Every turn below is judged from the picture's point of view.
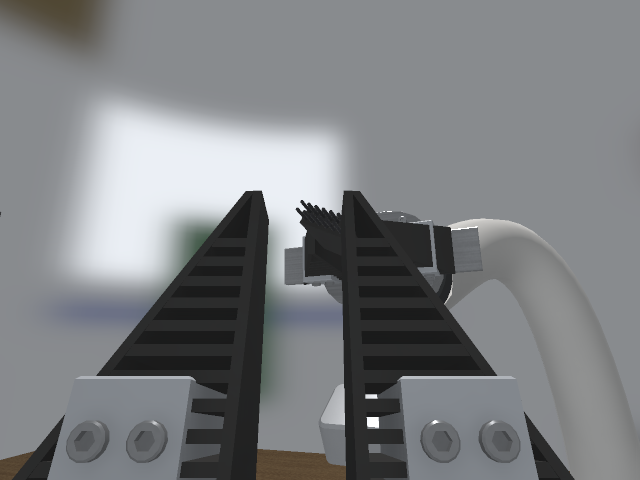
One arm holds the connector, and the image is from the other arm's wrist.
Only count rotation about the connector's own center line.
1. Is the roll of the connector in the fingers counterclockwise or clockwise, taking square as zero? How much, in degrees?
28° clockwise
